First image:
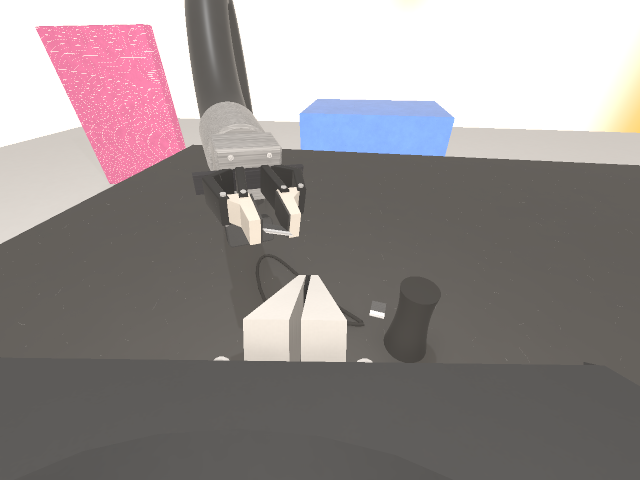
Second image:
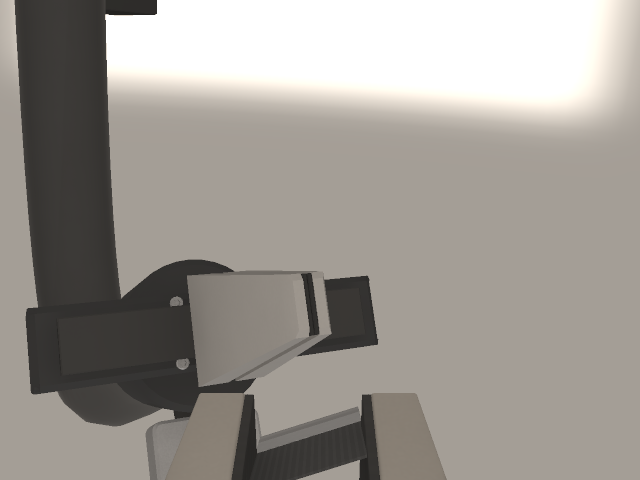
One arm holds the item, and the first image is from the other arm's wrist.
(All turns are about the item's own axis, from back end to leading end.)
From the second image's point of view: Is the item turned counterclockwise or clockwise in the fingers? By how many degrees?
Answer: 18° counterclockwise
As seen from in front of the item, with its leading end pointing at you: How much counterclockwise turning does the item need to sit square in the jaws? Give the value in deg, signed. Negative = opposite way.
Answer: +18
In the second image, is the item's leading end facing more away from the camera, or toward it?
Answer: Away
